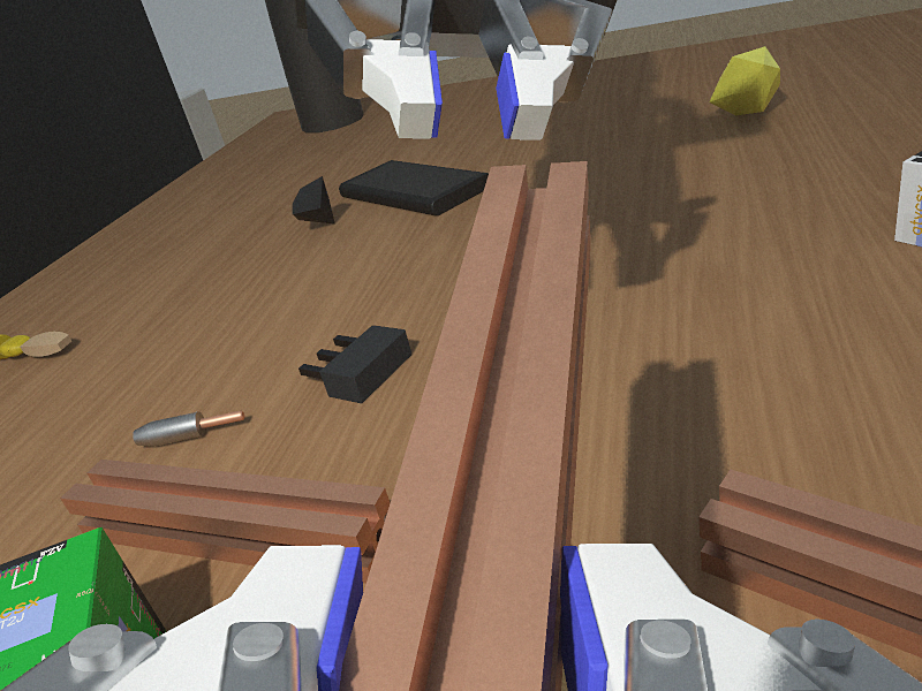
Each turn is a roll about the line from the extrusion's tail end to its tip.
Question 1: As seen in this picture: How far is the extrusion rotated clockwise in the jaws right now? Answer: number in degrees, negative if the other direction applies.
-8
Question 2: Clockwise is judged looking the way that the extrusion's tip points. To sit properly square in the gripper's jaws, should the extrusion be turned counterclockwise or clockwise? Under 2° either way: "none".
clockwise
